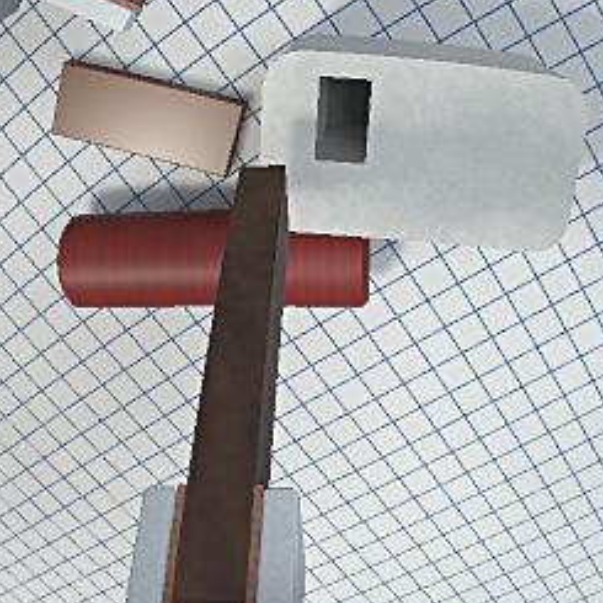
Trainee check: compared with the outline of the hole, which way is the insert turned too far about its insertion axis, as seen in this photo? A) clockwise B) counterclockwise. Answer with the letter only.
B
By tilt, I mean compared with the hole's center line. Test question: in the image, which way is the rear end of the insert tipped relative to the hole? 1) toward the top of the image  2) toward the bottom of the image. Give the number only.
2
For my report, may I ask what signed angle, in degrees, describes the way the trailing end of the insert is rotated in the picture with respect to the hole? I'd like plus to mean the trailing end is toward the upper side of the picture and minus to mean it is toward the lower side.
-18°
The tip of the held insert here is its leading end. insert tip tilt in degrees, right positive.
-2
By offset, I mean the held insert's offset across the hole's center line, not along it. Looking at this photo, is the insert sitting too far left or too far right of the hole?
It's sitting too far left.
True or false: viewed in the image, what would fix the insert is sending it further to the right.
True
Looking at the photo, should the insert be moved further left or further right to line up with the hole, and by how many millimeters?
Further right, 16 mm
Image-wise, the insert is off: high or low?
Low
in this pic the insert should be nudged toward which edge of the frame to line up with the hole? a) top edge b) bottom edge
a
